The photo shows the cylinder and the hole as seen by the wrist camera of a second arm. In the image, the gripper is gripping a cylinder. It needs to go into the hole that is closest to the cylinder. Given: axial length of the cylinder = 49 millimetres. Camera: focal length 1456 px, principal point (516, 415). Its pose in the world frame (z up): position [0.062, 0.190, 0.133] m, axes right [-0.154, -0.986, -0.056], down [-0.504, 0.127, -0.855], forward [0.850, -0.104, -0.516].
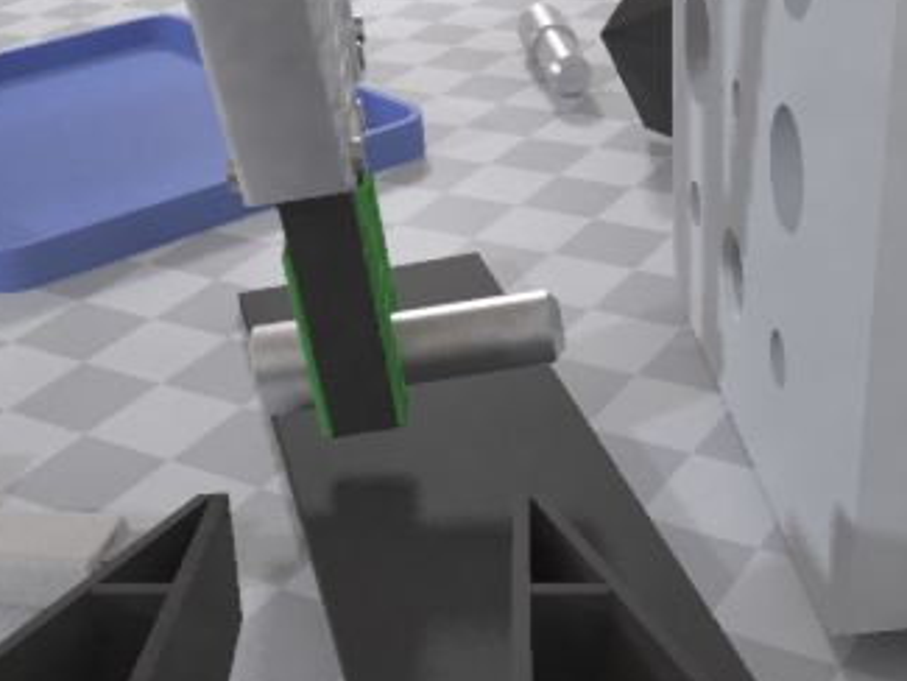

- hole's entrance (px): (732, 273)
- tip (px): (561, 323)
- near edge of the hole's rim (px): (740, 272)
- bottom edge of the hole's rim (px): (735, 312)
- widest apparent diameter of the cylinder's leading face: 50 px
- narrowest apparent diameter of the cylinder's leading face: 3 px
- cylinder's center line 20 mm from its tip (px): (438, 343)
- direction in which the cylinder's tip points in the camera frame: [0.99, -0.16, 0.01]
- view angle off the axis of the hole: 78°
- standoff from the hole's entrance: 29.0 mm
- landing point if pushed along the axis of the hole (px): (738, 306)
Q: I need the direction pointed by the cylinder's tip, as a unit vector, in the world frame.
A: [-0.06, -1.00, 0.07]
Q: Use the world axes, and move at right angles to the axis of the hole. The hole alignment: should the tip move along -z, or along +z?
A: +z
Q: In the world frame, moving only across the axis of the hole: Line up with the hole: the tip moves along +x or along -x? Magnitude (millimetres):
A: 4.5 mm +x
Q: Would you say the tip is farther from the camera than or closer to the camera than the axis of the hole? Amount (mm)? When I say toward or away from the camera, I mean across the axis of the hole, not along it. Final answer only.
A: 2.3 mm closer
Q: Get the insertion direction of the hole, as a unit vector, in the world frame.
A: [-0.06, -1.00, 0.00]
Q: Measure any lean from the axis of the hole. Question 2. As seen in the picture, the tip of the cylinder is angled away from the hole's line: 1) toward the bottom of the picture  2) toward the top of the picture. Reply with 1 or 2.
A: 2
